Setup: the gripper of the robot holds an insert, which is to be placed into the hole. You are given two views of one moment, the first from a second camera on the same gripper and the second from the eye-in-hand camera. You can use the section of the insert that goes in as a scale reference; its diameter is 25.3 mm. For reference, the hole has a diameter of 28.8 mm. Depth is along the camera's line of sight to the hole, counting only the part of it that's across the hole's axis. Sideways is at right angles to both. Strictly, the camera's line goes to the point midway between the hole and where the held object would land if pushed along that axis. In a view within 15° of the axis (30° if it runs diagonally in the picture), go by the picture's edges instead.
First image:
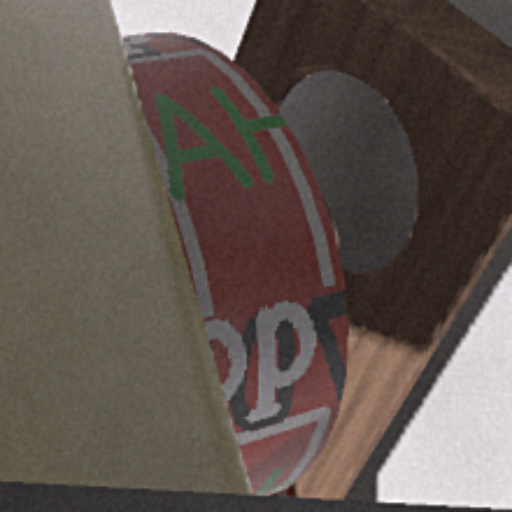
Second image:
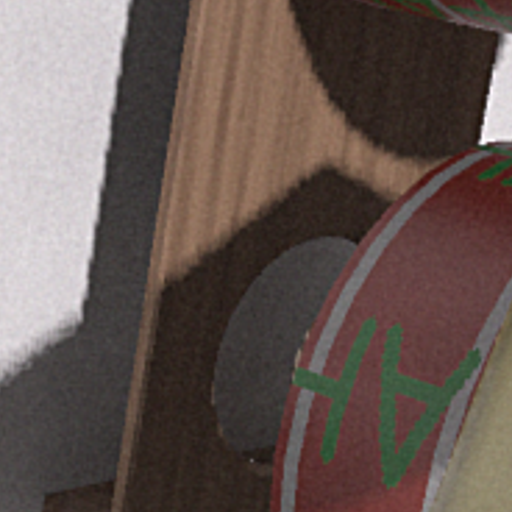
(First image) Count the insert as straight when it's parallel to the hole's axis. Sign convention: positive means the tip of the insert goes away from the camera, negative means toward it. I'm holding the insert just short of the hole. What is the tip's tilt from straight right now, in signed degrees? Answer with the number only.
-2

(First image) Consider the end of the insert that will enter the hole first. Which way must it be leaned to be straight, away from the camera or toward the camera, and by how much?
Away from the camera, 2°

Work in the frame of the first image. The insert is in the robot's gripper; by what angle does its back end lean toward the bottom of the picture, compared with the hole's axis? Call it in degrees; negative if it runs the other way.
0

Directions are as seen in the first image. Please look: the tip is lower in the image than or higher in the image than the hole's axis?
Lower

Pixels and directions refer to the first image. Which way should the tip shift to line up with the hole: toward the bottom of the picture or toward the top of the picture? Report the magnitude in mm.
Up, 7 mm

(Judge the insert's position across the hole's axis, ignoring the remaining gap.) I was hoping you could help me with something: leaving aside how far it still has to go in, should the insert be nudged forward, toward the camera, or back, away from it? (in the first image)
back

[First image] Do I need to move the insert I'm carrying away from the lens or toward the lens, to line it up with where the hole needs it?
I need to move it away from the lens.
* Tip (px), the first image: (288, 235)
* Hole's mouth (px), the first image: (330, 172)
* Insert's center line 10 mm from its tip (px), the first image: (227, 248)
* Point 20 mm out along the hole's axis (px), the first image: (218, 194)
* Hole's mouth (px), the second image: (315, 353)
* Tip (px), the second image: (352, 365)
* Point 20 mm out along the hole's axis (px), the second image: (441, 402)
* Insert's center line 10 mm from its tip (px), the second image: (421, 389)
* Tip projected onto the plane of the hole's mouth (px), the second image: (276, 336)
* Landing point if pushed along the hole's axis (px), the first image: (355, 220)

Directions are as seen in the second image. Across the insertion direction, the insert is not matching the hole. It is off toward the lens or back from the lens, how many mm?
Toward the lens, 7 mm.

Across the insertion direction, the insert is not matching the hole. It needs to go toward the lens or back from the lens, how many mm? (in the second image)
Back from the lens, 7 mm.

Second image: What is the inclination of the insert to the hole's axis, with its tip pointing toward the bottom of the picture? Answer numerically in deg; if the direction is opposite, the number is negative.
2

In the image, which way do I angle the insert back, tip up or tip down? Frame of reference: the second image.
Tip up

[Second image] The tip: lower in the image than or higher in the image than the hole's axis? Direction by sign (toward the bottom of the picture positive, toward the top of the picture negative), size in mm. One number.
0

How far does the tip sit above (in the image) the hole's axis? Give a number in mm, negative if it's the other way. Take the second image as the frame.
0
